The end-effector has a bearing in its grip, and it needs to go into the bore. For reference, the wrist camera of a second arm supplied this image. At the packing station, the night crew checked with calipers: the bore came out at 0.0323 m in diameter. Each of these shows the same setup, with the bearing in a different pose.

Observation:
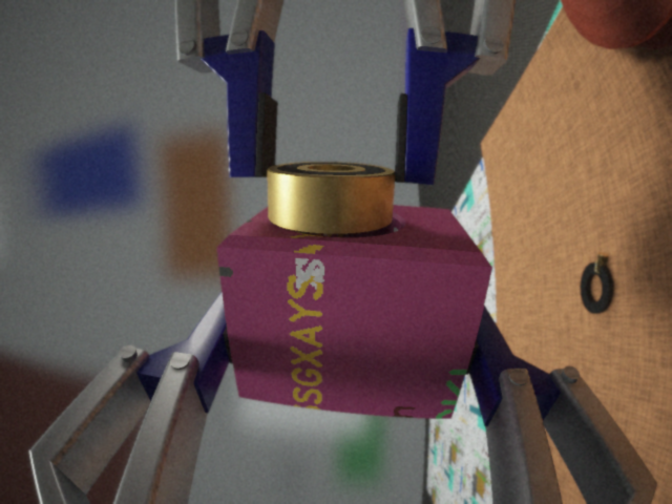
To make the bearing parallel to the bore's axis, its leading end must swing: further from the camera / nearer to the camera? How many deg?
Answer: 0°
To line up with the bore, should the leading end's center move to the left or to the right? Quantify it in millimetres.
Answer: right, 2.7 mm
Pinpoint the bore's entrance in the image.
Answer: (340, 217)

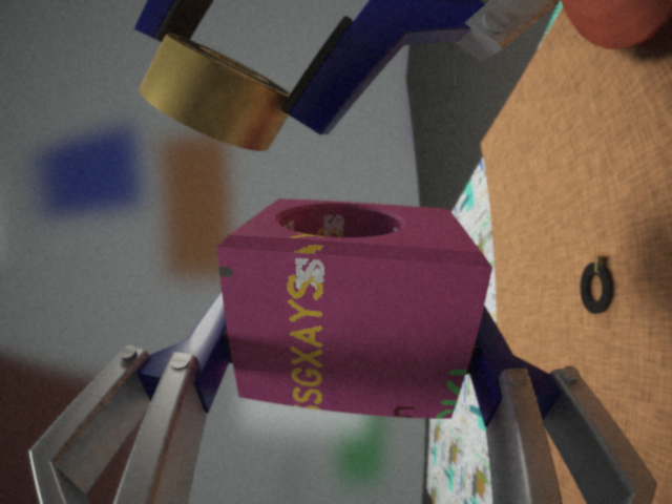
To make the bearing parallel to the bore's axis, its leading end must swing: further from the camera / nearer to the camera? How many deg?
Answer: nearer, 10°
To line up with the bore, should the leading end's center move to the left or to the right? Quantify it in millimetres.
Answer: right, 31.8 mm
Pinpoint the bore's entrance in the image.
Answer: (340, 217)

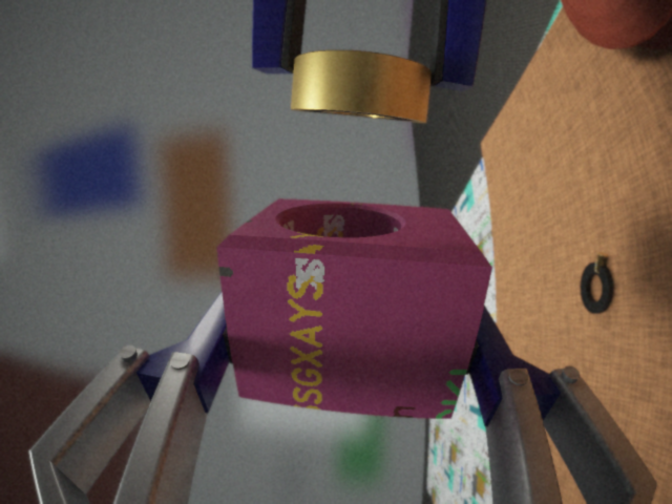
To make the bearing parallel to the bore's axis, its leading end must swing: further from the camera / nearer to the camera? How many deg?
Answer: 0°
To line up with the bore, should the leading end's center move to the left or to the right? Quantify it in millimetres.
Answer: left, 3.5 mm
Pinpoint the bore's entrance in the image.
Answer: (340, 217)

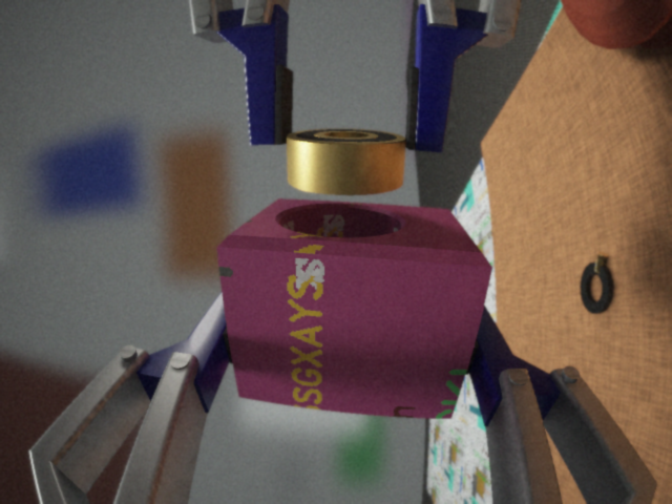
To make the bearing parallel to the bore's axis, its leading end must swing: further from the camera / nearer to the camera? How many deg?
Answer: nearer, 6°
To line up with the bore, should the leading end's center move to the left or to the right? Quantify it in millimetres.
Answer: left, 1.0 mm
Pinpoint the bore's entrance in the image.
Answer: (340, 217)

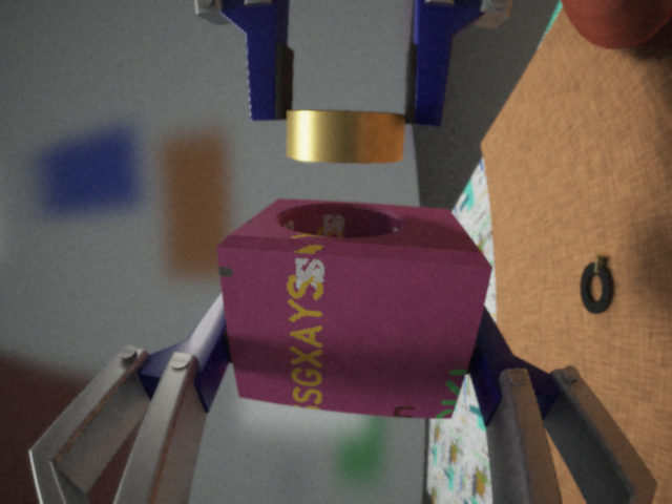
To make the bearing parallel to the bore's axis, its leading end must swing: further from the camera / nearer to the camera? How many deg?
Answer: nearer, 2°
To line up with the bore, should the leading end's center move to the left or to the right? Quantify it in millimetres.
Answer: left, 0.6 mm
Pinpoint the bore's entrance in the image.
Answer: (340, 217)

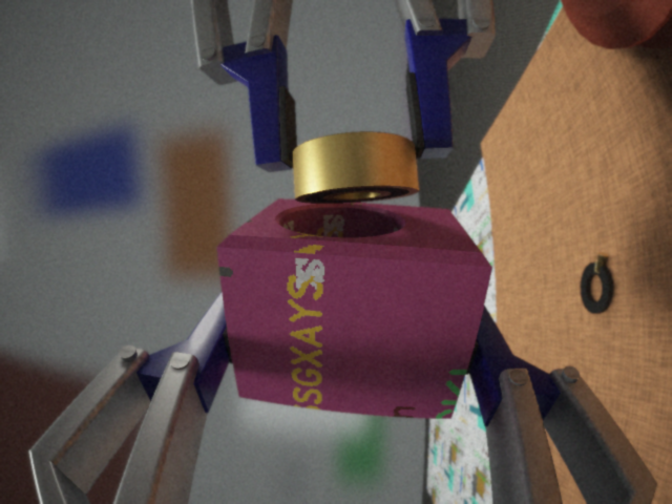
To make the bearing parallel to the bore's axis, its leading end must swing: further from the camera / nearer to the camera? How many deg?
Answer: further, 19°
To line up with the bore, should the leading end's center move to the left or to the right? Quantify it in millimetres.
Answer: left, 4.1 mm
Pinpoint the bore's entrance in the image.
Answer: (340, 217)

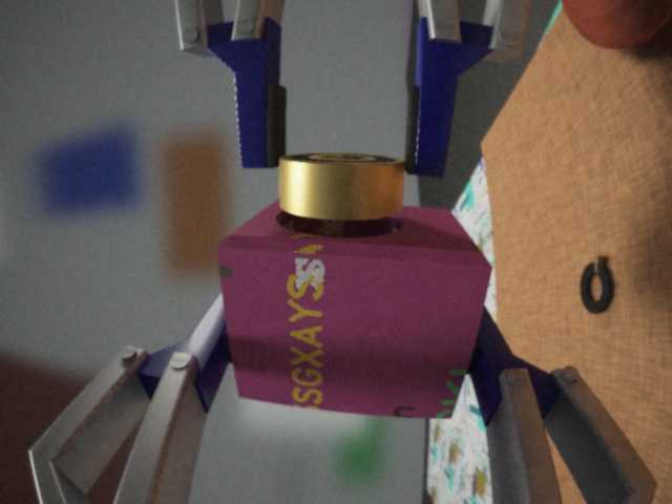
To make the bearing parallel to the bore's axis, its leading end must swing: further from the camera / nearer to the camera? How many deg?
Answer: 0°
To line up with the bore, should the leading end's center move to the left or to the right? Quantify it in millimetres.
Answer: 0.0 mm
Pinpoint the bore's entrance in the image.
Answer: (340, 217)

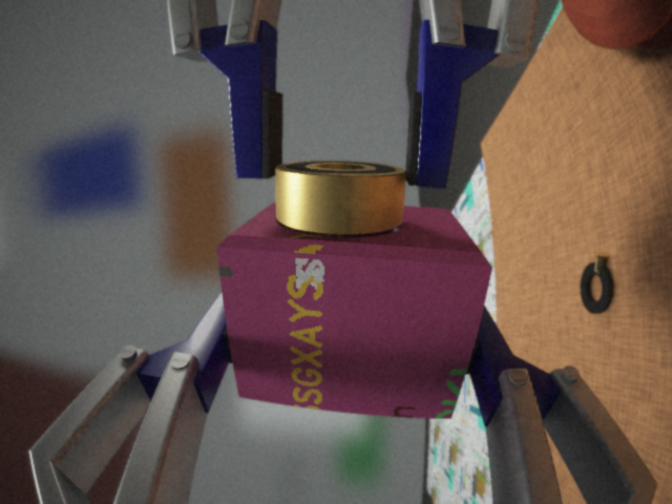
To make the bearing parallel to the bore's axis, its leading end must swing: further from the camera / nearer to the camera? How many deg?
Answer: 0°
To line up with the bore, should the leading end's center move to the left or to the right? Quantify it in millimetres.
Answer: right, 0.3 mm
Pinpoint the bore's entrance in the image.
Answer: (340, 217)
